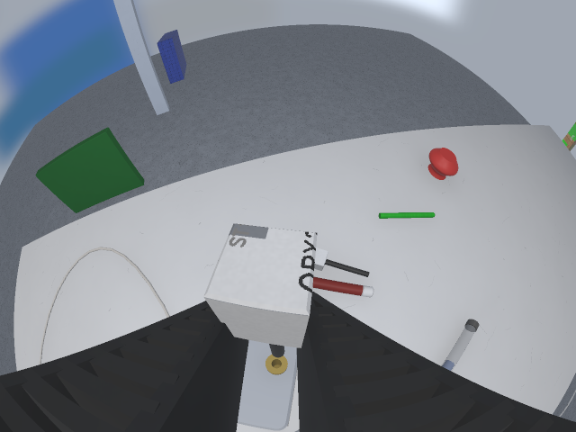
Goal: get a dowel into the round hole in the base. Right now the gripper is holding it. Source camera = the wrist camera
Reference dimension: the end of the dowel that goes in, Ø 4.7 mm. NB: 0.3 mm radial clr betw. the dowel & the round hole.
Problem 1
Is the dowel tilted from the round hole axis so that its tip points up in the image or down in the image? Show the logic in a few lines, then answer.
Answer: Tip at [278, 351]
50 mm back along its center line: [268, 287]
If it were straight, that would be at [273, 295]
The difference has a component of 8.0 px up in the image
At about 5.46 px/mm, that's 8.0 / 5.46 = 1.5 mm
Its rear end leans asin(1.5 / 50) = 2° that way, so its tip points down in the image
Answer: down
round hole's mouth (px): [276, 363]
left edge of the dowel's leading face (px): [271, 351]
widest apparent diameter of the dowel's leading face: 13 px
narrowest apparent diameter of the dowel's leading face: 12 px
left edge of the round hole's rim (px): [271, 363]
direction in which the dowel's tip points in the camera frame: [-0.01, 0.73, 0.69]
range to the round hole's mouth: 12.7 cm
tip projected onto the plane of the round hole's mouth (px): [279, 365]
